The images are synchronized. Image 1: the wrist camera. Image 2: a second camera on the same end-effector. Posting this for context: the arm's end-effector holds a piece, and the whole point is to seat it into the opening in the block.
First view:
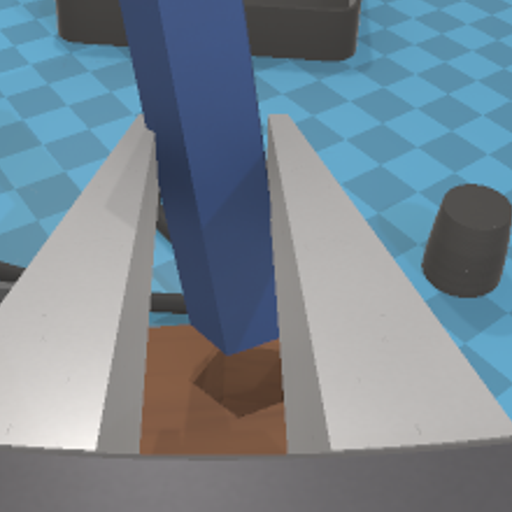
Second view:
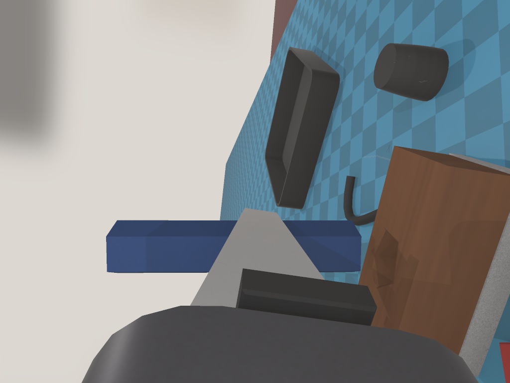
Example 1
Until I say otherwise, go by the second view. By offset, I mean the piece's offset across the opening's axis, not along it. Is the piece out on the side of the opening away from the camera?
Yes
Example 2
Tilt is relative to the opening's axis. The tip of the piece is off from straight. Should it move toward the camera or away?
away
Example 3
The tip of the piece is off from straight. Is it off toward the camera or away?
toward
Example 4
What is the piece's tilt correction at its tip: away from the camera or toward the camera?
The tip needs 3° away from the camera.
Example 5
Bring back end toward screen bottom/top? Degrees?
Toward screen top, 8°
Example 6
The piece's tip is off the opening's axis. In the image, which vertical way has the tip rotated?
Up
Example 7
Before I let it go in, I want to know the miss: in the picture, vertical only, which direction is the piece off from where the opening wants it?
Up
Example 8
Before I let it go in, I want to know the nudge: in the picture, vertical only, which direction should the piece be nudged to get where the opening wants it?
Down
